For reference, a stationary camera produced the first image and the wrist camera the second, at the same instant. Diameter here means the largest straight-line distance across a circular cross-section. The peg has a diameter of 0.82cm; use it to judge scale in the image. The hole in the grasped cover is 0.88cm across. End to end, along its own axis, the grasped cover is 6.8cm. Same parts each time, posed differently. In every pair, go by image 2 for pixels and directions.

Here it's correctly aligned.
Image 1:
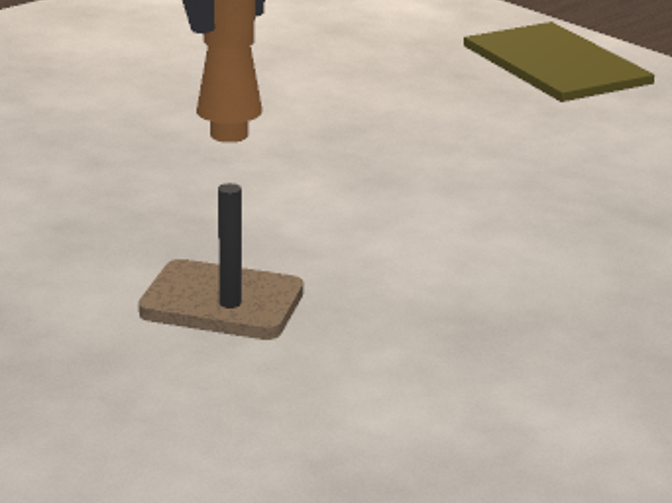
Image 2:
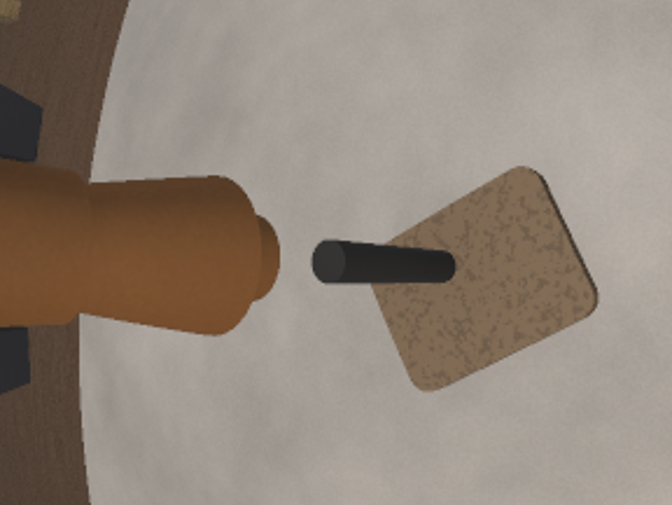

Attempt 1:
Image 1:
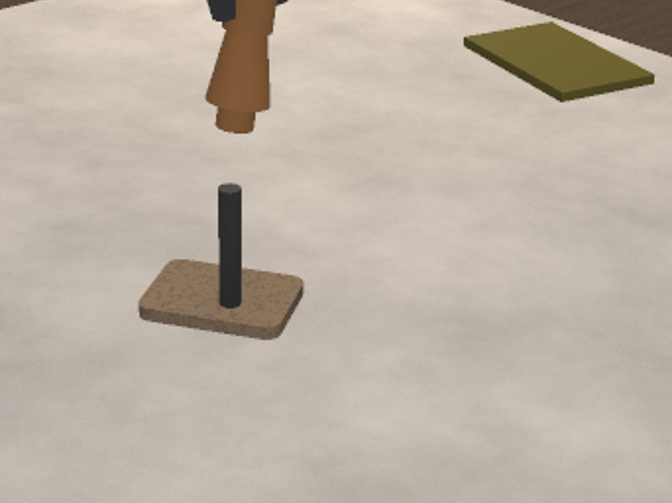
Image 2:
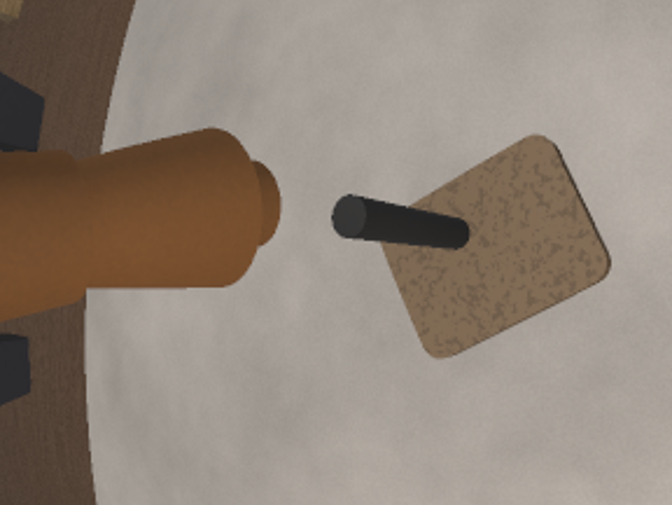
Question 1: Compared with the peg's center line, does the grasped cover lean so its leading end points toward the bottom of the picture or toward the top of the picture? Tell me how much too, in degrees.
up, 10°
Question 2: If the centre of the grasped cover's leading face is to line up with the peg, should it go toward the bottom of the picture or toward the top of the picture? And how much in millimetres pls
0 mm
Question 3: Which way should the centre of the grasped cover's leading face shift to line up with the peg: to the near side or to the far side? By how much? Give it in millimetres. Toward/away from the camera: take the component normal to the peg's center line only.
near side, 2 mm
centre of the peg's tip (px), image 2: [348, 216]

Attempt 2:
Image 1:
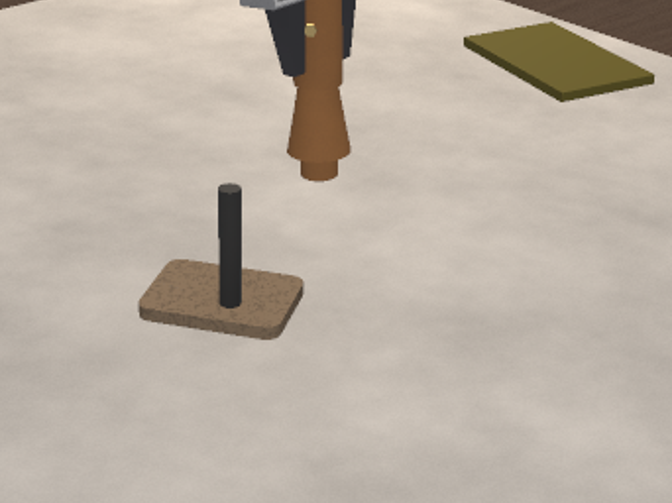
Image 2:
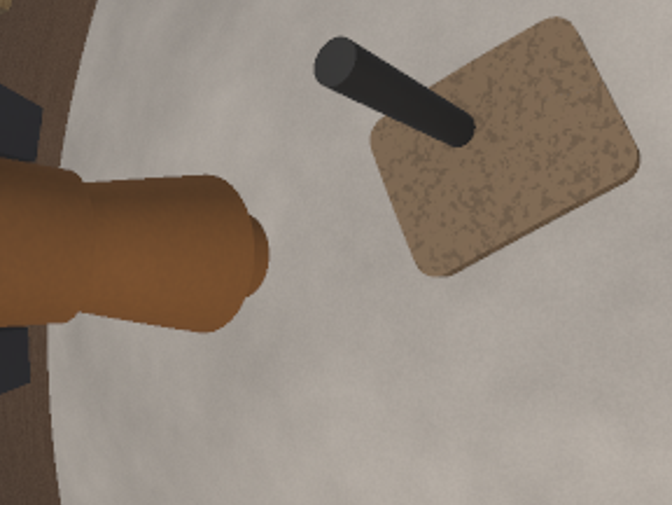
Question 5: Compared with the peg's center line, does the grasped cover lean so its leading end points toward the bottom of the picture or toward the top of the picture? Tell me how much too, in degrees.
0°
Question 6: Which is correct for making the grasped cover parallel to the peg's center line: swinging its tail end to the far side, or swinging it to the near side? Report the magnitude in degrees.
far side, 3°
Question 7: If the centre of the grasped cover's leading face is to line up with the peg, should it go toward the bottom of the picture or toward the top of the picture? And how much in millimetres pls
up, 33 mm
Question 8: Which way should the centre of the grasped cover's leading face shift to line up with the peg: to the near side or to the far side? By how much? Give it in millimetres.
near side, 9 mm
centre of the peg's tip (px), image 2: [334, 61]

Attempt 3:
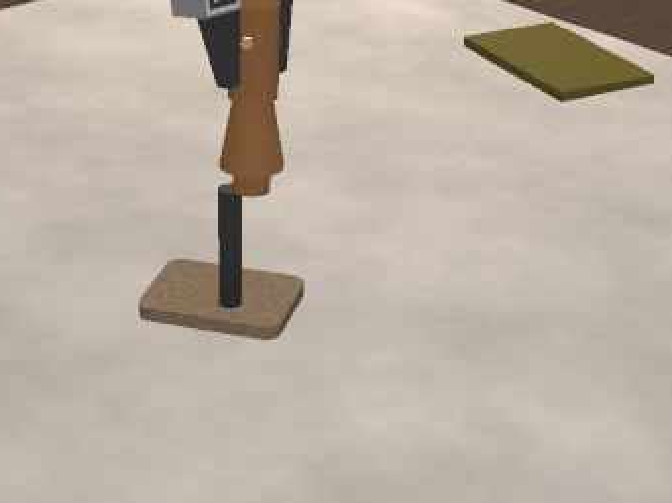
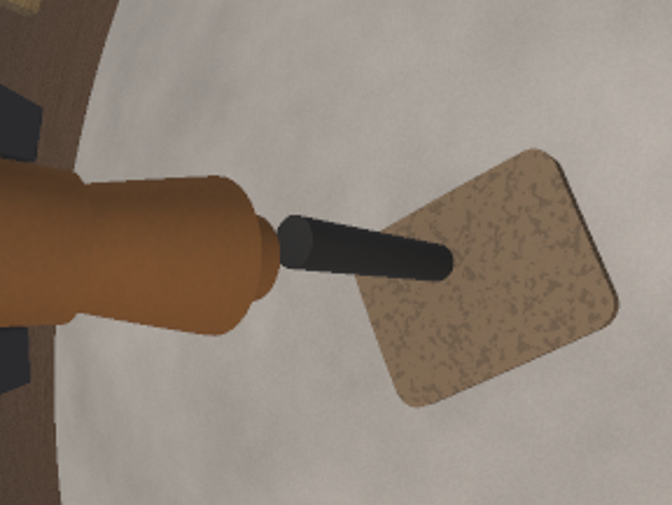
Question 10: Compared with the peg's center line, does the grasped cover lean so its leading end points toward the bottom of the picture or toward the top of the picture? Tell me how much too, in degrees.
up, 2°
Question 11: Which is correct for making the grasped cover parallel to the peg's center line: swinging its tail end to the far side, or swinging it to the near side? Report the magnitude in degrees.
far side, 1°
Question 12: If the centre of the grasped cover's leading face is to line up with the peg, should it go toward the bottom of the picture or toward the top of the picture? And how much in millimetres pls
up, 3 mm
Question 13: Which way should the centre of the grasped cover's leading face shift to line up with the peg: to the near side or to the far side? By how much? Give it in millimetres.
near side, 8 mm
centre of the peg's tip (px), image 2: [292, 241]
